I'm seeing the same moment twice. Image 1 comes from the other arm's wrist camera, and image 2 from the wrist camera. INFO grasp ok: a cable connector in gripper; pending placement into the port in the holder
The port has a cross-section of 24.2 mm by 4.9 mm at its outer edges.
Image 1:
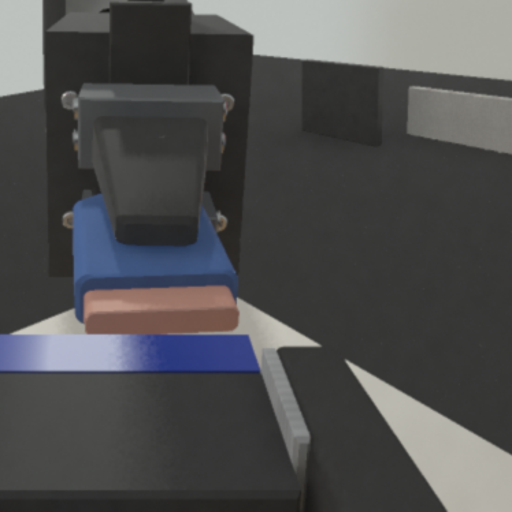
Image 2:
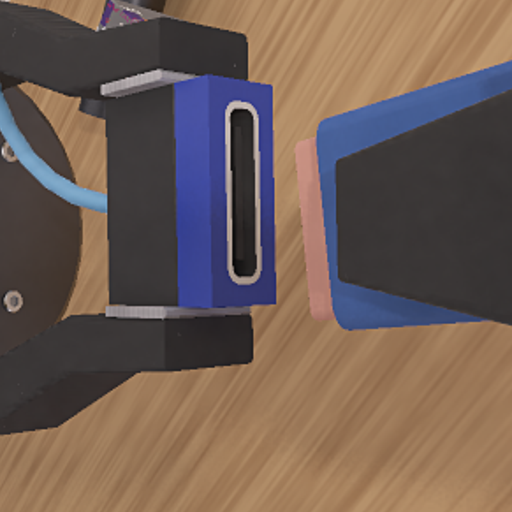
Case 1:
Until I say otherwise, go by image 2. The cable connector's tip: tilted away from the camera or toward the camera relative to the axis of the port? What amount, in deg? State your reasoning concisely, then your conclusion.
If it were straight, the cable connector would be seen about 50° from end-on
It's seen about 47° from end-on
Its rear end leans 50 - 47 = 3° toward the camera, so its tip points away from the camera
Answer: Away, 3°
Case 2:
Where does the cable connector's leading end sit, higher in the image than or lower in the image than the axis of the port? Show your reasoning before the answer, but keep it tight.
Tip at [313, 230], port at [243, 192]
Gap along the axis ≈ 12.7 mm
Pushed straight in, it lands at [244, 234]
Its miss has a component of 41.9 px down in the image
Scale that way ≈ 7.0 px/mm
Offset = 41.9 / 7.0 = 6.0 mm
Answer: Lower
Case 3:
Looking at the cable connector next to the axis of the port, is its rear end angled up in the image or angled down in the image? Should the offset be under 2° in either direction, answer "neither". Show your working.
Tip at [313, 230]
10 mm back along its center line: [372, 219]
If it were straight, that would be at [375, 226]
The difference has a component of 7.6 px up in the image
At about 8.04 px/mm, that's 7.6 / 8.04 = 0.9 mm
Its rear end leans asin(0.9 / 10) = 5° that way, so its tip points down in the image
Answer: Up
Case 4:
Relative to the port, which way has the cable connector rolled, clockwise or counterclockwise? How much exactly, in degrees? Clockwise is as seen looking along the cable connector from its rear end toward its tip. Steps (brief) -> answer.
Across its tip, its midline runs from [304, 141] to [322, 320]
Matched to the port, that would run from [305, 142] to [321, 320]
So it's rolled about 1° counterclockwise
Answer: Counterclockwise, 1°
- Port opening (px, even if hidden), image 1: [123, 378]
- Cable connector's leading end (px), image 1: [163, 322]
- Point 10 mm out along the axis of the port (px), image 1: [123, 332]
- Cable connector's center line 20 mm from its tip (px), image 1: [146, 254]
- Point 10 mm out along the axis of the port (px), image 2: [296, 187]
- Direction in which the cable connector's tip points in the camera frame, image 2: [-0.59, 0.11, 0.80]
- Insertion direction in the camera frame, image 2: [-0.64, 0.02, 0.77]
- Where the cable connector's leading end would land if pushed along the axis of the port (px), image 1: [169, 378]
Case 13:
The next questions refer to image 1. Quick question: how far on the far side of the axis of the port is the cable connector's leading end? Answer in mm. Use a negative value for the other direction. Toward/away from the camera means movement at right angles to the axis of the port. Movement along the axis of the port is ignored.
0.4
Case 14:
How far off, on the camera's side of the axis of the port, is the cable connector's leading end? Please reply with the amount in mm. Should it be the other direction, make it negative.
-0.4
